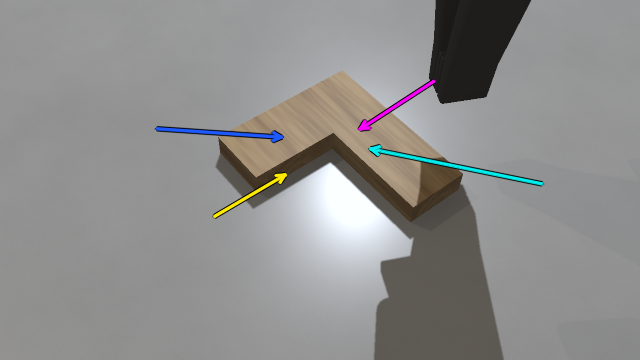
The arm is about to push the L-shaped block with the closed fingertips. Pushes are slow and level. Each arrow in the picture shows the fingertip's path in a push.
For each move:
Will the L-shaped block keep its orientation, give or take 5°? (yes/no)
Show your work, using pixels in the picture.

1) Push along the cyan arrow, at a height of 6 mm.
Center of mass: [340, 141]
Path: [541, 183] to [371, 148]
Looking along the push, its line passes 1 mm left of the center of mass.
The fingertip meets that side 53° from head-on, so it slides along it, and the force ends up left of the center of mass.
That turns it clockwise.
Answer: no
